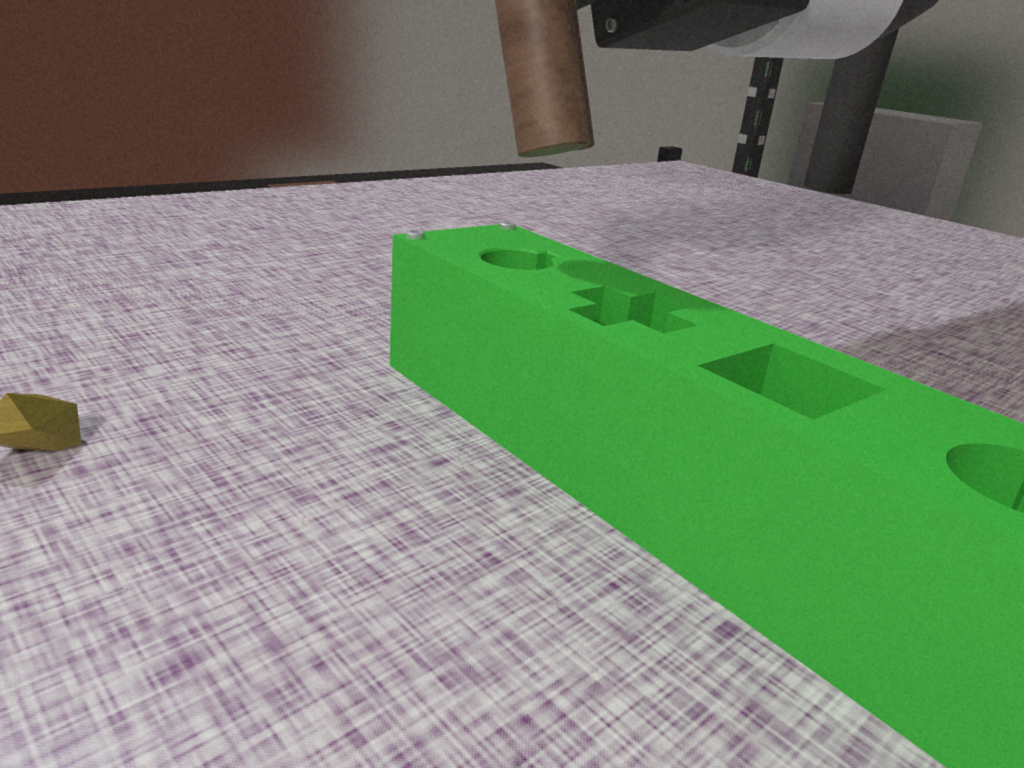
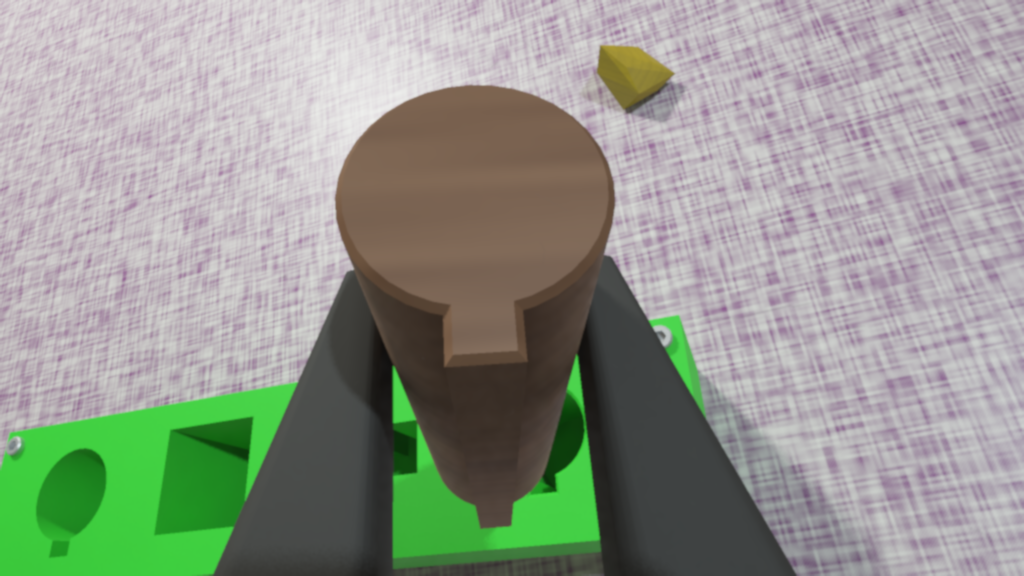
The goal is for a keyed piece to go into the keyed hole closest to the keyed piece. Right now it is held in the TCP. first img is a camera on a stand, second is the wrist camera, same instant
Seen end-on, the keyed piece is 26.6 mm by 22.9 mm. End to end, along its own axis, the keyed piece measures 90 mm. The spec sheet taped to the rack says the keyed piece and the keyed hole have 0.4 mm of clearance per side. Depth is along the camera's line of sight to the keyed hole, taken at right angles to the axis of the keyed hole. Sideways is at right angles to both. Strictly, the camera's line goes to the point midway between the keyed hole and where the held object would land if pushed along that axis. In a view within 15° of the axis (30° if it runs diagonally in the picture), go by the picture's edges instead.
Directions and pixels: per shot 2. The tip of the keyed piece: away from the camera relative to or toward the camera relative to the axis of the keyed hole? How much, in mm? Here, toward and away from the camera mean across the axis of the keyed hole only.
Toward, 6 mm
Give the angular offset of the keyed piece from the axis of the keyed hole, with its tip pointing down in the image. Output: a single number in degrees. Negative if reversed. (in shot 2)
13
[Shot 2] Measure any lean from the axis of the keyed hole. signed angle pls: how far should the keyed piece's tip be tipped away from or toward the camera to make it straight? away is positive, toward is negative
-16°
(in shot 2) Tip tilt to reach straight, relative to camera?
16° toward the camera.
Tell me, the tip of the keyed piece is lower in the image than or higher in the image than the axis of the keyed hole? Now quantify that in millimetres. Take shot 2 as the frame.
Lower, 9 mm
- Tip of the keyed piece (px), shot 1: (554, 150)
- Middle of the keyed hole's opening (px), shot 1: (517, 258)
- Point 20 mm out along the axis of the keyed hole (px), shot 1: (523, 195)
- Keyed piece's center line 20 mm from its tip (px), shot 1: (544, 84)
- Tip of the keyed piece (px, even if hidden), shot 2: (491, 449)
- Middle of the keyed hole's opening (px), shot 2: (538, 429)
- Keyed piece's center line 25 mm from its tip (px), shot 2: (489, 413)
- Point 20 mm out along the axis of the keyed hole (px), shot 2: (511, 411)
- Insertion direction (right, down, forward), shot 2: [0.33, 0.38, 0.87]
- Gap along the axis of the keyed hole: 33 mm
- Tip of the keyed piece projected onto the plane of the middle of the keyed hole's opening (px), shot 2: (540, 472)
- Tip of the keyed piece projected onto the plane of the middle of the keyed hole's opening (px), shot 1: (542, 255)
